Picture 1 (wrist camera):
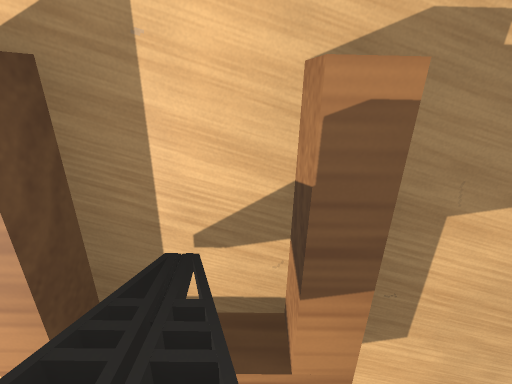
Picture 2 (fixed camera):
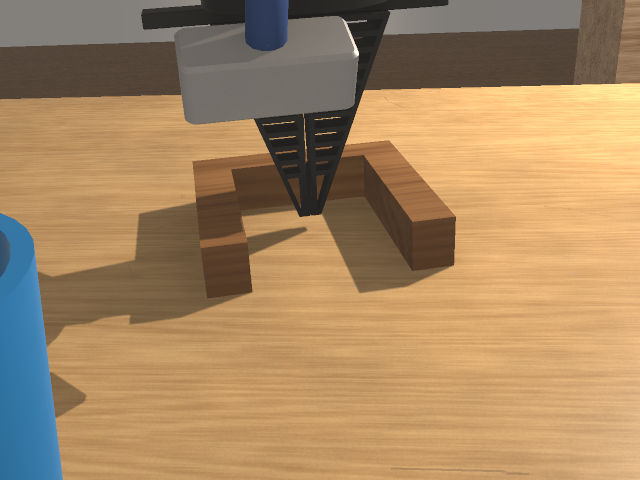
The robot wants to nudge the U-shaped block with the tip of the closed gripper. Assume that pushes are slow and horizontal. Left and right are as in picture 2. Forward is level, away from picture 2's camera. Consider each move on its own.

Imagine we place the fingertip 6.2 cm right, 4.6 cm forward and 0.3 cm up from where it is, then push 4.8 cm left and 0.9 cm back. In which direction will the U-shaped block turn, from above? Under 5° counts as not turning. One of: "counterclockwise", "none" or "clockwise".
counterclockwise

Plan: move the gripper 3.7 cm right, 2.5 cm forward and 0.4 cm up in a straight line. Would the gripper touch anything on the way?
Yes

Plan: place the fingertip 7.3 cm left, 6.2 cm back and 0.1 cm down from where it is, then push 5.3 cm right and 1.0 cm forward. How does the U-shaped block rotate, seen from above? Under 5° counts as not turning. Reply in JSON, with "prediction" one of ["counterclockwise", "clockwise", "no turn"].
{"prediction": "counterclockwise"}

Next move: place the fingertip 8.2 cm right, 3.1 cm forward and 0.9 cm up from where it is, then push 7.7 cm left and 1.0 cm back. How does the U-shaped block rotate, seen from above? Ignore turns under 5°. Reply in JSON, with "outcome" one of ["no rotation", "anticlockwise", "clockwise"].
{"outcome": "anticlockwise"}

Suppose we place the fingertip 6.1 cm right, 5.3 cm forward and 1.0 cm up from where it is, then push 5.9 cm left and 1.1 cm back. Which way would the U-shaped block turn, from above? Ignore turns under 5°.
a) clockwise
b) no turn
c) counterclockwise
c

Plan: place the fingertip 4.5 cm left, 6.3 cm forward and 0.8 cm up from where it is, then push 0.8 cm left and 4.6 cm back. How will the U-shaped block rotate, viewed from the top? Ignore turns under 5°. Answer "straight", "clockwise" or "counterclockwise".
counterclockwise
